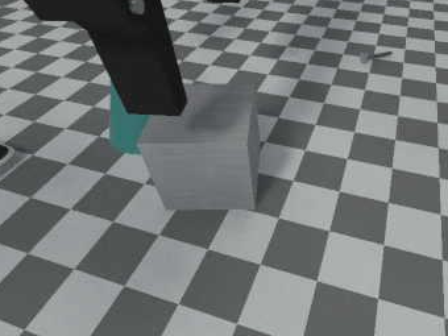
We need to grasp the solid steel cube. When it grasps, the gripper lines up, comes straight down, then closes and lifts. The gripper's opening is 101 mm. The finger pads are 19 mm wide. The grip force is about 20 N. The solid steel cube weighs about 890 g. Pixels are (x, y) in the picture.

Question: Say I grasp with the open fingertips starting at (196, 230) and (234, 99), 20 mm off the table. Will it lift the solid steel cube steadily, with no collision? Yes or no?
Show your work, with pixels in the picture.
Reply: Way in: clear.
The fingers overlap it by 28 mm from their tips.
Width at the pads: 49 mm
Once gripped, the pads press on it head-on.
Weight: about 890 g
Center of mass: (210, 146), 4 mm horizontally from the middle of where it's gripped
The pads can hold that.
Answer: Yes
